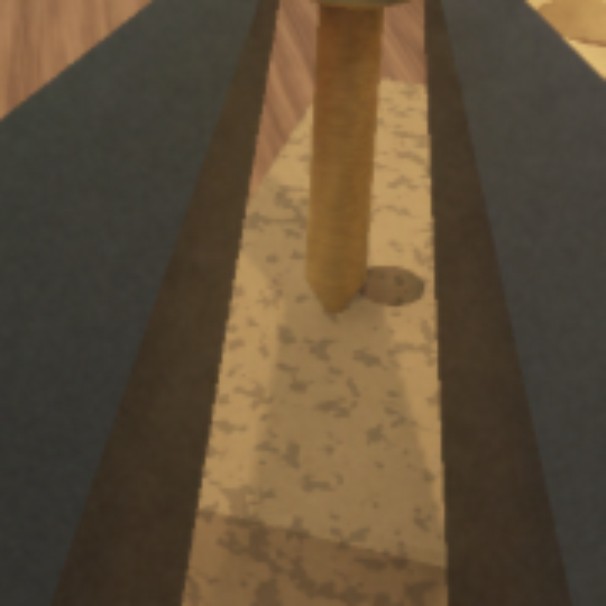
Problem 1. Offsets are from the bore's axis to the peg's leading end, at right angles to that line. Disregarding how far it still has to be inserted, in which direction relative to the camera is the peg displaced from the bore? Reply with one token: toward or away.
toward
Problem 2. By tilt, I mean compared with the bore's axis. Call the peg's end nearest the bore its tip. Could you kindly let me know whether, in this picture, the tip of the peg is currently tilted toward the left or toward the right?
The tip is tilted toward the right.
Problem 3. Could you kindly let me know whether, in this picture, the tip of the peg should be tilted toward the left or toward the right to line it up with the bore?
The tip should be tilted toward the left.
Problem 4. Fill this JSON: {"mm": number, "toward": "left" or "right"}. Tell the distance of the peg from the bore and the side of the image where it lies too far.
{"mm": 5.8, "toward": "left"}
